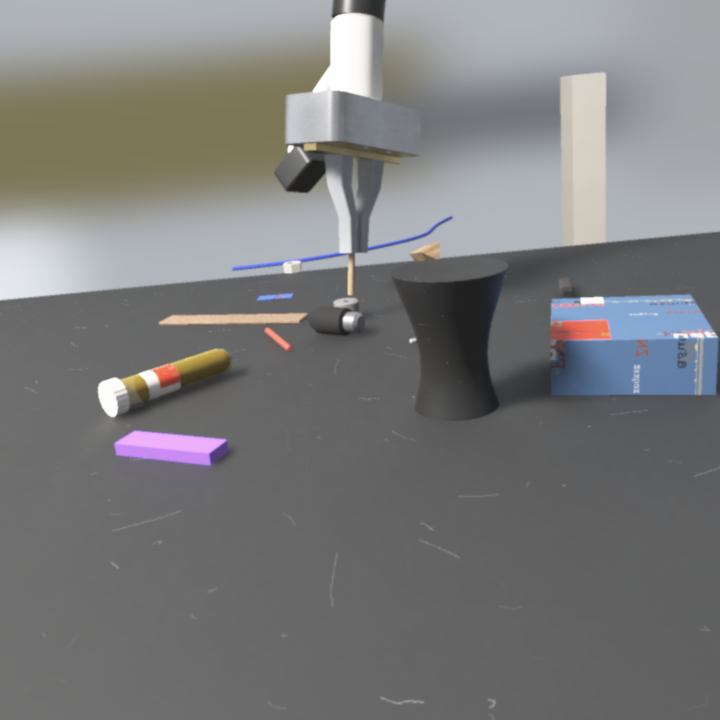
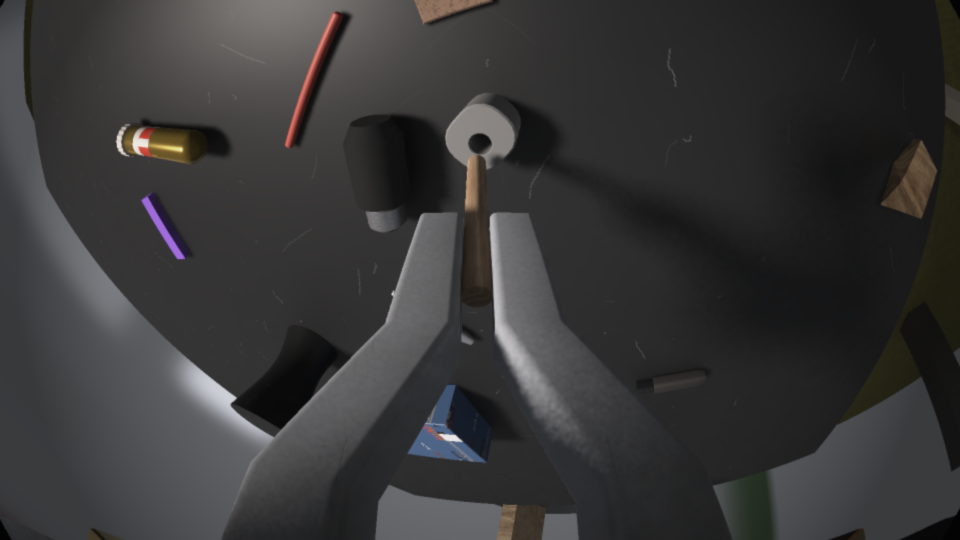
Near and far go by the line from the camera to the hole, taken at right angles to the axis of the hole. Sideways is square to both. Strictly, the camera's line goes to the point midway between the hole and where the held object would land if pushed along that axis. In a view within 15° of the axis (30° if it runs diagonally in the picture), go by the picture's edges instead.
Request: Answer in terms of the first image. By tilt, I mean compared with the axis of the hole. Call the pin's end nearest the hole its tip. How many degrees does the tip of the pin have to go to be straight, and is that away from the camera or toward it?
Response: 9°, away from the camera
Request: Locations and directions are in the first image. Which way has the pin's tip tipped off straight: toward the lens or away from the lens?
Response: Toward the lens, by 9°.
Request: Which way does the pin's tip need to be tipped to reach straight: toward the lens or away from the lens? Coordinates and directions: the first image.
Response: Away from the lens, by 9°.
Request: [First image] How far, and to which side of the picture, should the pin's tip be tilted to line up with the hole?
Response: 7° to the right
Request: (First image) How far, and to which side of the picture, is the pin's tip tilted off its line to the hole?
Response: 7° to the left
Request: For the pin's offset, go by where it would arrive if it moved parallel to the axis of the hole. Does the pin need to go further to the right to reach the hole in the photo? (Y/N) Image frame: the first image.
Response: N
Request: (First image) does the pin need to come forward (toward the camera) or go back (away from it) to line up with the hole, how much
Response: back, 2.5 mm
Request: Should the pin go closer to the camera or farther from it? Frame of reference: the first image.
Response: Farther
